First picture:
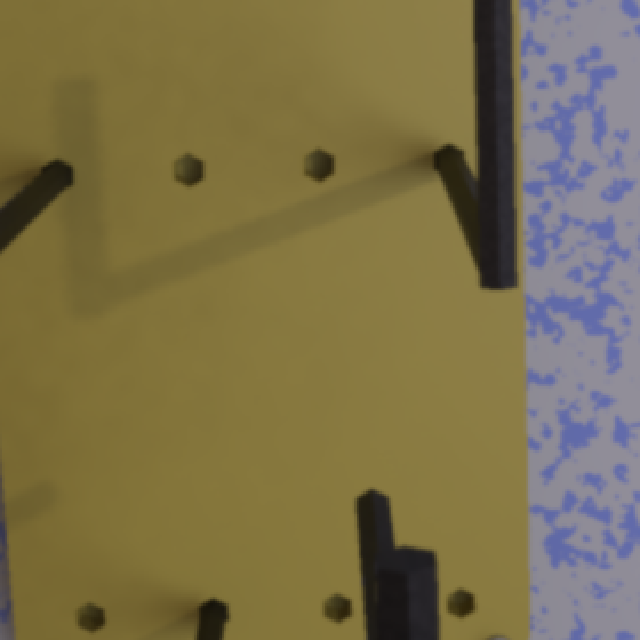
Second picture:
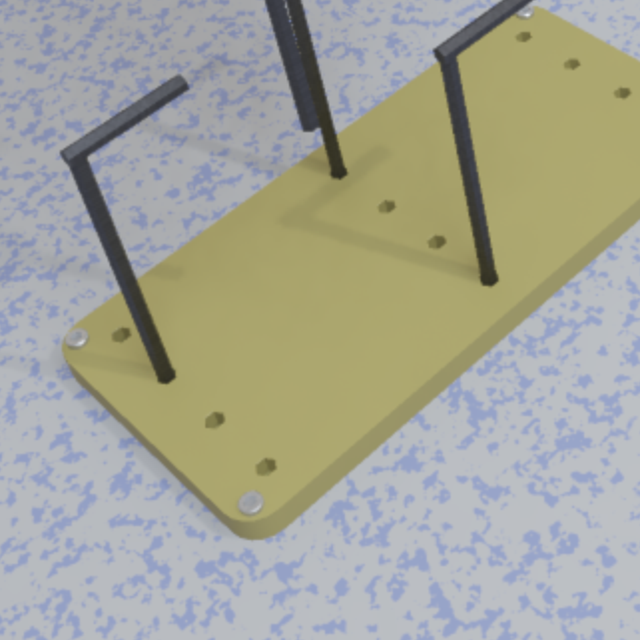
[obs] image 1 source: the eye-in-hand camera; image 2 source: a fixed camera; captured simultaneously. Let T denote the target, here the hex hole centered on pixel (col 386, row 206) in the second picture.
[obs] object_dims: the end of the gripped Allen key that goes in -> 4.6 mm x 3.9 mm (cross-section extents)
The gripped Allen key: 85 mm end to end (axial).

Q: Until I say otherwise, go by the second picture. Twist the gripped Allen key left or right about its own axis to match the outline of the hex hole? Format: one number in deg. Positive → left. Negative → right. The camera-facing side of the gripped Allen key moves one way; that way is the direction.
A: 0
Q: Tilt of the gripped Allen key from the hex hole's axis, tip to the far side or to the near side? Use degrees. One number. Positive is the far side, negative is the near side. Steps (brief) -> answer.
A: If it were straight, the gripped Allen key would be seen about 48° from end-on
It's seen about 47° from end-on
Its rear end leans 48 - 47 = 1° to the near side, so its tip points to the far side
Answer: 1
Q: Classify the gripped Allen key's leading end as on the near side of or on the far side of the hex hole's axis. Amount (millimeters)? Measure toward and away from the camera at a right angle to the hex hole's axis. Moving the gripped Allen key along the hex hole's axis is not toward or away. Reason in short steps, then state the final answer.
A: Tip at (310, 126), hex hole at (386, 206)
Gap along the axis ≈ 68.5 mm
Pushed straight in, it lands at (364, 322)
Its miss has a component of 106.2 px to the near side
Scale that way ≈ 2.82 px/mm
Offset = 106.2 / 2.82 = 37.7 mm
Answer: Near side, 37.7 mm
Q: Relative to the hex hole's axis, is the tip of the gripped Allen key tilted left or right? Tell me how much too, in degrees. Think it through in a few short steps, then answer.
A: Tip at (310, 126)
30 mm back along its center line: (282, 26)
If it were straight, that would be at (282, 24)
The difference has a component of 1.3 px left
At about 4.79 px/mm, that's 1.3 / 4.79 = 0.3 mm
Its rear end leans asin(0.3 / 30) = 1° that way, so its tip points right
Answer: Right, 1°
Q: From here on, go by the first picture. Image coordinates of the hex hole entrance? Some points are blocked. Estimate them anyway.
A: (188, 170)
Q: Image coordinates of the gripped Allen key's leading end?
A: (372, 505)
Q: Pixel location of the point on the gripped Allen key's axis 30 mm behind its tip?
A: (384, 617)
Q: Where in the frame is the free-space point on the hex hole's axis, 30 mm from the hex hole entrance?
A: (169, 204)
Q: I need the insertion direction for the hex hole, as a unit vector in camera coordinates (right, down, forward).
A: [-0.01, -0.20, 0.98]
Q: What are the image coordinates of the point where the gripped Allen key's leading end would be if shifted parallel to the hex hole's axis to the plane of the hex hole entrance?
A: (362, 353)
